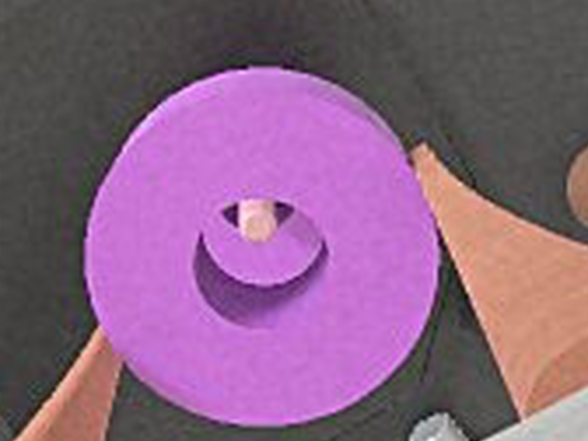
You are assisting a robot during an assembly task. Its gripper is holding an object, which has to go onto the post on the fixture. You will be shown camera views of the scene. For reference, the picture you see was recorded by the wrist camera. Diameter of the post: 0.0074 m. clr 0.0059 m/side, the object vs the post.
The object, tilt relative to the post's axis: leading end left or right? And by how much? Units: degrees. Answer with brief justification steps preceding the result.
Leading end at (263, 226)
10 mm back along its center line: (262, 245)
If it were straight, that would be at (264, 242)
The difference has a component of 2.2 px left
At about 6.8 px/mm, that's 2.2 / 6.8 = 0.3 mm
Its tail end leans asin(0.3 / 10) = 2° that way, so its leading end points right
So: right, 2°
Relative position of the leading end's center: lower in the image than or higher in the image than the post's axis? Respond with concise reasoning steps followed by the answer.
Leading end at (263, 226), post at (257, 227)
Gap along the axis ≈ 46.3 mm
Pushed straight on, it lands at (260, 170)
Its miss has a component of 56.6 px up in the image
Scale that way ≈ 5.02 px/mm
Offset = 56.6 / 5.02 = 11.3 mm
So: higher
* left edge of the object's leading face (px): (105, 226)
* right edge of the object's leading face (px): (423, 226)
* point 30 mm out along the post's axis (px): (259, 268)
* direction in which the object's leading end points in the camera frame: [0.00, -0.25, 0.97]
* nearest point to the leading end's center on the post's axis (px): (260, 296)
